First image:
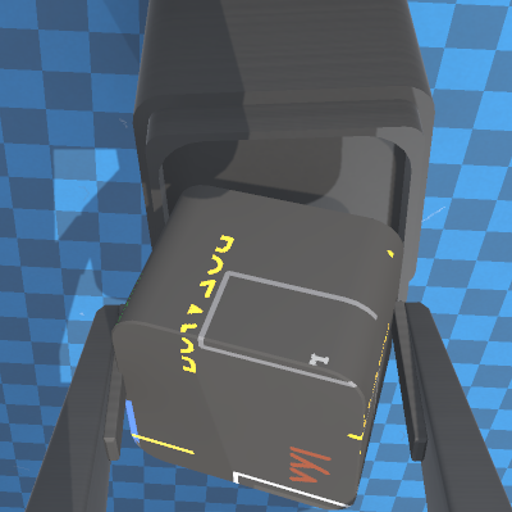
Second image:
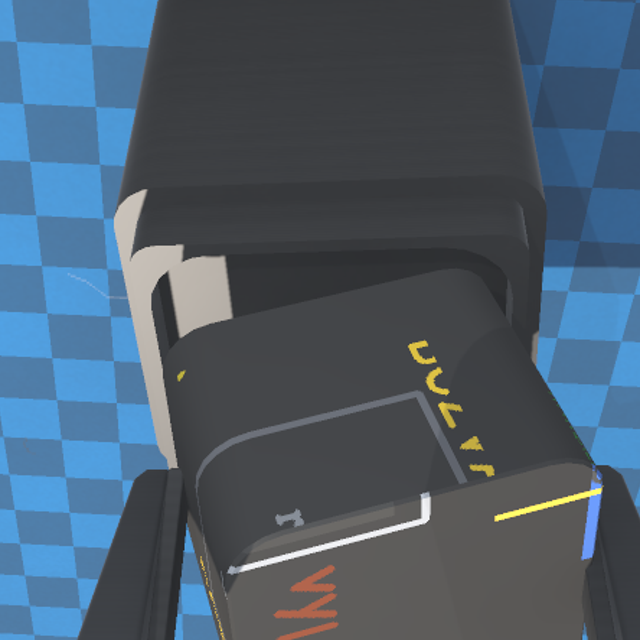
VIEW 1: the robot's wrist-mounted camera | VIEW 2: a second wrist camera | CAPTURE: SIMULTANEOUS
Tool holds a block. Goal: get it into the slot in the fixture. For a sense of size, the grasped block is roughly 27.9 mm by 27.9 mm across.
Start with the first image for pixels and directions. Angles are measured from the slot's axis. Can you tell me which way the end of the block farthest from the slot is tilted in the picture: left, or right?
Left

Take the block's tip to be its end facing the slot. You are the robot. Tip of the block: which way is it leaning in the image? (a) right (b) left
a

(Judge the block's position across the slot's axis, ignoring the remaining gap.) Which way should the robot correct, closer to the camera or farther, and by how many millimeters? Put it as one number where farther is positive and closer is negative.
-2 mm

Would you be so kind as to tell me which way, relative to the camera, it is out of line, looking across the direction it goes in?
Away from the camera
